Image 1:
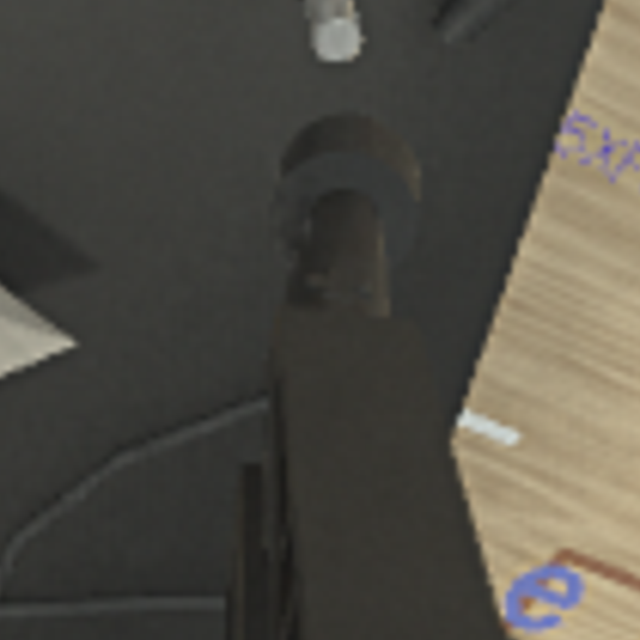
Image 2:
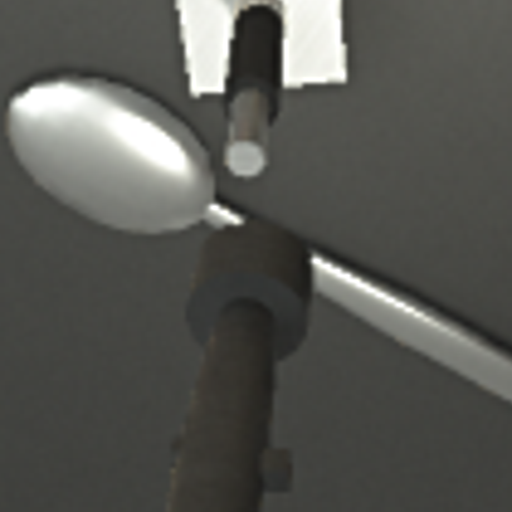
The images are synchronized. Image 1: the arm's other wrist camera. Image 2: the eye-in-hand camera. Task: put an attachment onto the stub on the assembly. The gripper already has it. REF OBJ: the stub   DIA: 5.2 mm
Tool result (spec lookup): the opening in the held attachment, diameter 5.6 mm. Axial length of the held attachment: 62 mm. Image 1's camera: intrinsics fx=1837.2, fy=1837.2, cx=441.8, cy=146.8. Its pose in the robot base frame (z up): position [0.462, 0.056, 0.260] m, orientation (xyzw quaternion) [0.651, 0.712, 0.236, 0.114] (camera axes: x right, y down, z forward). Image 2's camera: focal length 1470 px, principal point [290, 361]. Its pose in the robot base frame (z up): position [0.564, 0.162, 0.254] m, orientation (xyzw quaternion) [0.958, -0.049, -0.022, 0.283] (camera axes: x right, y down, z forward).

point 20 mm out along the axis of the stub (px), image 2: [239, 233]
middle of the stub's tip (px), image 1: [338, 42]
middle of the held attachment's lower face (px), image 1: [348, 177]
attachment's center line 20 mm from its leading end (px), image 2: [235, 384]
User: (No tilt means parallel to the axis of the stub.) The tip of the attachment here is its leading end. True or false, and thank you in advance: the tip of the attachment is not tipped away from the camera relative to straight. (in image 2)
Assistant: True
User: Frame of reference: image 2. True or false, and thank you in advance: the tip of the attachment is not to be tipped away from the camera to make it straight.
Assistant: False
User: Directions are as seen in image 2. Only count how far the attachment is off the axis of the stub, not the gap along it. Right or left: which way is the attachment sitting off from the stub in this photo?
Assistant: right
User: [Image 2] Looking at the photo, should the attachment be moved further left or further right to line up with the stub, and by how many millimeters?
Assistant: Further left, 2 mm
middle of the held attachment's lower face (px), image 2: [256, 266]
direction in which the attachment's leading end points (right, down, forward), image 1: [-0.01, -0.39, 0.92]
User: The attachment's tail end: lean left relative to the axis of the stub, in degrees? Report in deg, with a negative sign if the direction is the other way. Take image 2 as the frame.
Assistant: 4
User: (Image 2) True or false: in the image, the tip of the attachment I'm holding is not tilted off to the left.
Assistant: True
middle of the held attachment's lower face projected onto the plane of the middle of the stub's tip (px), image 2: [262, 167]
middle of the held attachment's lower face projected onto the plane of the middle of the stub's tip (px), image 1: [324, 57]
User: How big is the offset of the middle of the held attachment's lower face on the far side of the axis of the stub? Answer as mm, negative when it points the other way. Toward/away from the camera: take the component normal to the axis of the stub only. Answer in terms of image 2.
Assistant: 1
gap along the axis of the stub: 26 mm
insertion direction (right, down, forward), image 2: [0.01, -0.54, 0.84]
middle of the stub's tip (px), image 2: [246, 160]
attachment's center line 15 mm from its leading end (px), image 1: [342, 245]
